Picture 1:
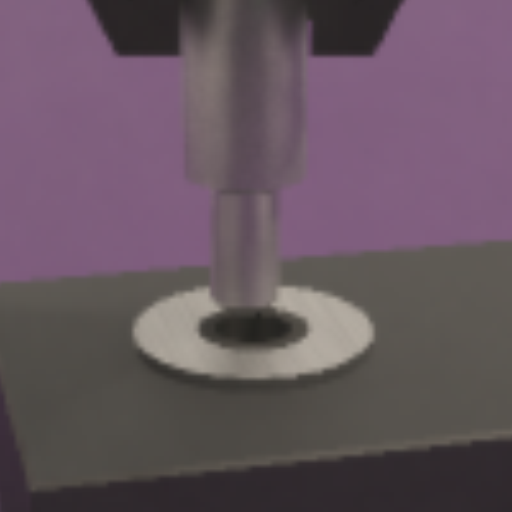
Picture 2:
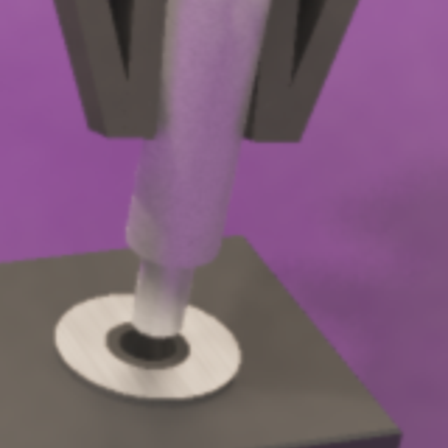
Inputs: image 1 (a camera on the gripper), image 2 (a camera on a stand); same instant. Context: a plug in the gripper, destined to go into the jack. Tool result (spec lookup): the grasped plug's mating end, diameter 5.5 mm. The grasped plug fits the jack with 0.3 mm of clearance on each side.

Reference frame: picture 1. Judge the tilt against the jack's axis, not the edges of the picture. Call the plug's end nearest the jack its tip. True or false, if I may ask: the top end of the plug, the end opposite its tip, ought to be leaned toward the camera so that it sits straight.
True
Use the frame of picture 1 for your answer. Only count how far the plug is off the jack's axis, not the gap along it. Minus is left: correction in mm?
0.6 mm
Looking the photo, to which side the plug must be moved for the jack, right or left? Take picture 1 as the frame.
Right
